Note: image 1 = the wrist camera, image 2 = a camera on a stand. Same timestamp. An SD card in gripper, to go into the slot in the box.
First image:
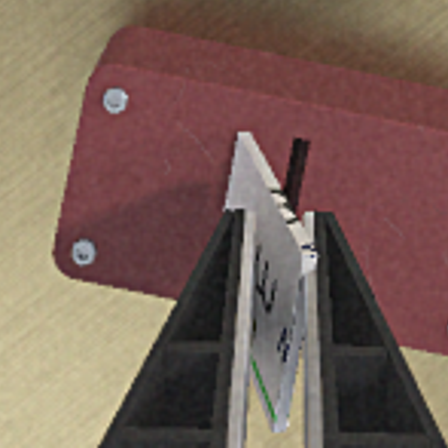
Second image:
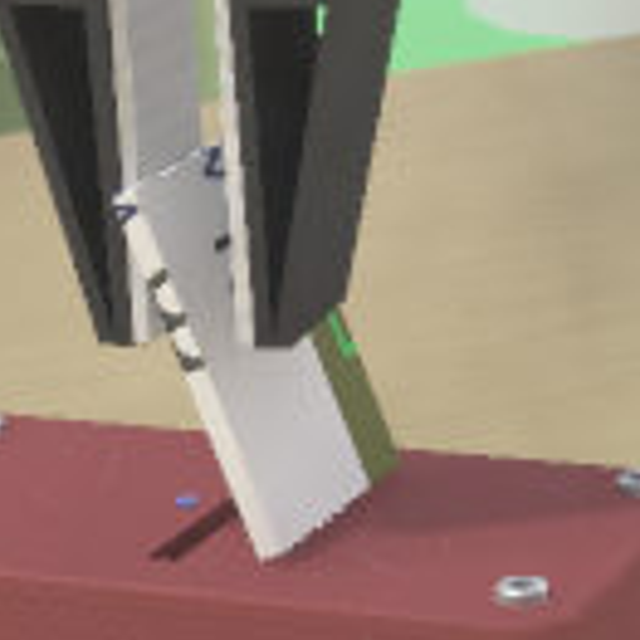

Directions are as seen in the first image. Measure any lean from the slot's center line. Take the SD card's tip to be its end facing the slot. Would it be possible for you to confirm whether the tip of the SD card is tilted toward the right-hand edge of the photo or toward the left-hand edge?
It is tilted toward the left-hand edge.

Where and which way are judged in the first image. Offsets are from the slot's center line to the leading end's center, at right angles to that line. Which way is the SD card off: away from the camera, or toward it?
toward

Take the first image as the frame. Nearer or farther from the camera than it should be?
nearer

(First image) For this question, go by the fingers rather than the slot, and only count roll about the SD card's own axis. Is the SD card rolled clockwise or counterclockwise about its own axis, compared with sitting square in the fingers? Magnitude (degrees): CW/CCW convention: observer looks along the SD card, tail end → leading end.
10 degrees clockwise

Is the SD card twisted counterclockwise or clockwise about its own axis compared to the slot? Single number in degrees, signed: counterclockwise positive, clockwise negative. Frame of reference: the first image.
1

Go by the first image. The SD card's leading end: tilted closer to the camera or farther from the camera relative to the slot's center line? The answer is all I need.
closer

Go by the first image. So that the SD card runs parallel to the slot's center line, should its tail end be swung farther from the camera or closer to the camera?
closer

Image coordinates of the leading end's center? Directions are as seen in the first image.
(231, 202)

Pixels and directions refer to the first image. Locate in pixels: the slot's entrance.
(287, 212)

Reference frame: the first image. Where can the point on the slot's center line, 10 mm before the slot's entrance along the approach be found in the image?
(288, 247)

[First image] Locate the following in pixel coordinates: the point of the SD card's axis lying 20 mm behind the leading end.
(267, 283)

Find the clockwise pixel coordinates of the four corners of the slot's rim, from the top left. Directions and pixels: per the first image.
(293, 137), (310, 140), (281, 287), (264, 283)

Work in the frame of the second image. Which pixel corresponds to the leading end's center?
(333, 511)

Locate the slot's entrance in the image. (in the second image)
(231, 508)

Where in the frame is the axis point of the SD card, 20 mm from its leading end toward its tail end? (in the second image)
(245, 290)

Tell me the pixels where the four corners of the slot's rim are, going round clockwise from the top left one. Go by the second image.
(145, 558), (281, 460), (311, 462), (176, 561)

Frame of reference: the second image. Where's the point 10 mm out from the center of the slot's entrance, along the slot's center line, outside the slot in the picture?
(220, 397)

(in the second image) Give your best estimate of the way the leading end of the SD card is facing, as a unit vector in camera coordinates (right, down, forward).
[0.35, 0.91, 0.20]

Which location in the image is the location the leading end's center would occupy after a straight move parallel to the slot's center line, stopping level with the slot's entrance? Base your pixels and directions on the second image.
(334, 518)

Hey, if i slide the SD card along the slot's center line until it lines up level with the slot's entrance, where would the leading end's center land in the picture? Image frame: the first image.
(231, 200)
